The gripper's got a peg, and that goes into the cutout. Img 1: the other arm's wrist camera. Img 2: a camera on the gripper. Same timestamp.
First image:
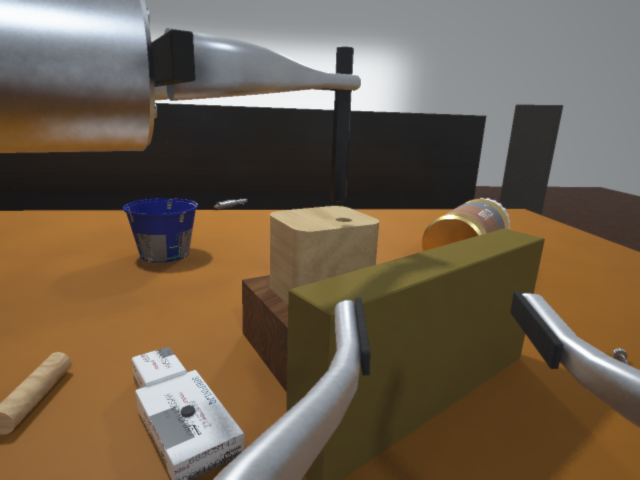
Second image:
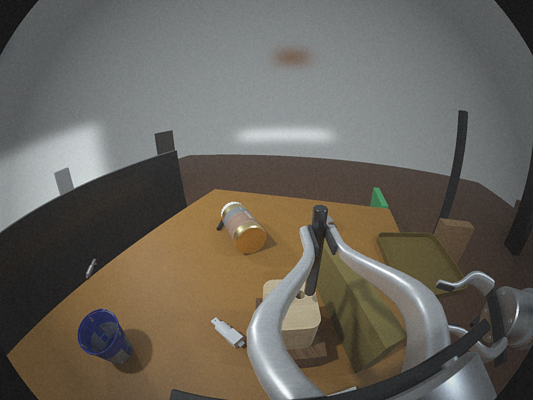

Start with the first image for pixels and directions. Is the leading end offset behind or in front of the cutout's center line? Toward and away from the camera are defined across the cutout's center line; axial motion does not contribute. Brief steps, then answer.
The first image: leading end at [338, 199], cutout at [343, 219]
The second image: leading end at [309, 292], cutout at [299, 294]
Let g be the gap along the axis, d the offset away from the first image's camera, and s the offset to the right in the first image
s ≈ -3.5 mm
In the first image it looks 9.8 mm out along the axis: 0.97 g + 0.25 d = 9.8
In the second image it looks 7.0 mm across the axis (right is positive): -0.94 d + 0.35 s = 7.0
Solving: g = 12.4 mm, d = -8.8 mm
So: In front
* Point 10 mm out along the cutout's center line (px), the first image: [344, 201]
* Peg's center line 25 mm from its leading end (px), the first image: [340, 149]
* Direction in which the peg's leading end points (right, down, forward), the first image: [-0.03, 0.96, 0.29]
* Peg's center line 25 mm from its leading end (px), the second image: [313, 269]
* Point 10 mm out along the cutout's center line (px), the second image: [300, 286]
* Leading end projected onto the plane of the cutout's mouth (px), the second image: [307, 301]
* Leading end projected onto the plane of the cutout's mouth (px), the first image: [336, 223]
